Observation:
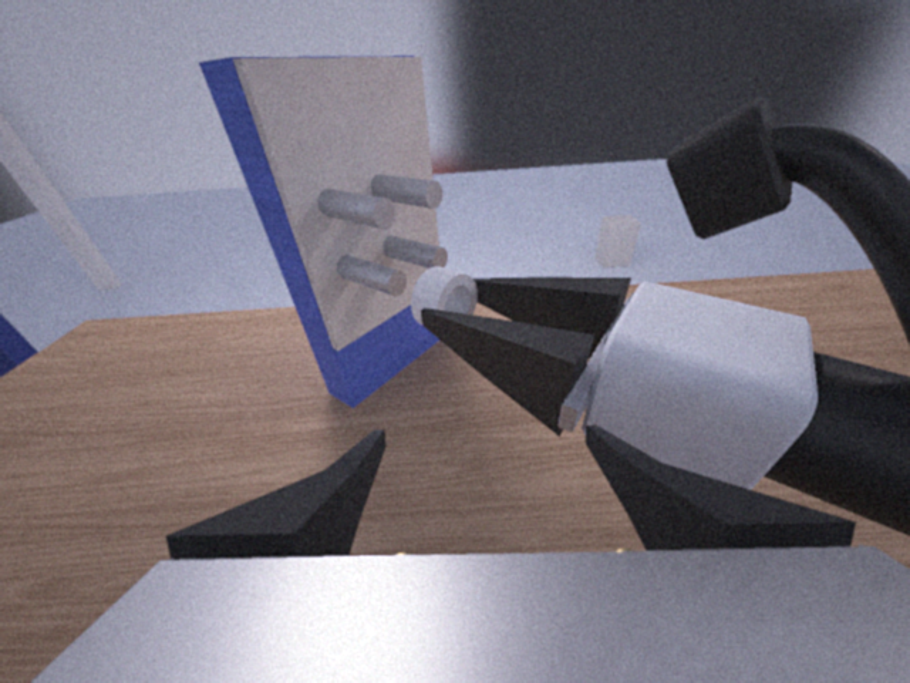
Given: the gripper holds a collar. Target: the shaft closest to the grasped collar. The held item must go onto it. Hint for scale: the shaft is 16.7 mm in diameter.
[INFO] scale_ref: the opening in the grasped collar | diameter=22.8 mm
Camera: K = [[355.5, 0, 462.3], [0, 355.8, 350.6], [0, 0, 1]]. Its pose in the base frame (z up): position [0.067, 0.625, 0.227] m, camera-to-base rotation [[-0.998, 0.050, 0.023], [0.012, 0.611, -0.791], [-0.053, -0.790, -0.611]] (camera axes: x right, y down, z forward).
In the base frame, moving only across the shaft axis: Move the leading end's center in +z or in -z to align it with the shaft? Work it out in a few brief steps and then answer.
Move down in the image ≈ -0.9 mm, along [0.36, 0.48, -0.80]
Move away from the camera ≈ 3.9 mm, along [-0.48, -0.64, -0.60]
z: -0.9 × -0.8 + 3.9 × -0.6 = -1.6 mm
Final answer: -z
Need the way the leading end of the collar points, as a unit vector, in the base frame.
[0.77, -0.64, -0.03]
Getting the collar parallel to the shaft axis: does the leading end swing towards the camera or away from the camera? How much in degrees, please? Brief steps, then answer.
Leading end at (432, 296)
10 mm back along its center line: (445, 301)
If it were straight, that would be at (446, 301)
The difference has a component of 0.6 px towards the camera
At about 1.02 px/mm, that's 0.6 / 1.02 = 0.6 mm
Its tail end leans asin(0.6 / 10) = 3° that way, so its leading end points away from the camera
Final answer: 3° towards
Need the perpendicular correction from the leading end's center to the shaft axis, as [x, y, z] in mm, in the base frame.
[-2.2, -2.9, -1.6]
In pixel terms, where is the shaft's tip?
(397, 283)
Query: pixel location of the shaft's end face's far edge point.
(406, 286)
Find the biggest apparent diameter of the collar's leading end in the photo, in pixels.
60
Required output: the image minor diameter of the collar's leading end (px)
39
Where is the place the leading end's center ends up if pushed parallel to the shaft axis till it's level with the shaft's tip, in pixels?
(393, 283)
